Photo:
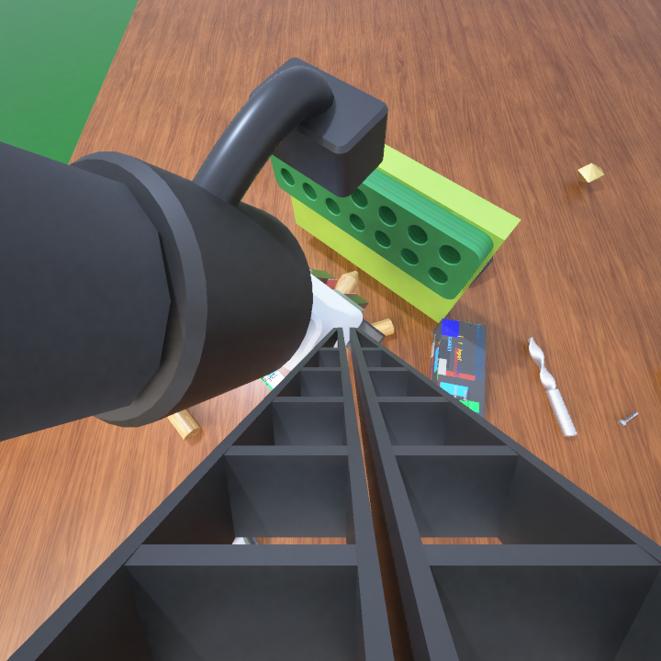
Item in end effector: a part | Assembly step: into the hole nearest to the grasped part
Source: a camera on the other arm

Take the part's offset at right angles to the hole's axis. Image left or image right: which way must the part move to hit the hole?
Image left

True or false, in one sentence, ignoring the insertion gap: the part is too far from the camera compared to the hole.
True, it is too far from the camera.

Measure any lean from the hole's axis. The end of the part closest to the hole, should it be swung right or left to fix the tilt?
It should be swung right.

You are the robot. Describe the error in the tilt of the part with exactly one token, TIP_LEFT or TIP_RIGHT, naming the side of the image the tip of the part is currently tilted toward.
TIP_LEFT

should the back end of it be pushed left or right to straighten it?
left
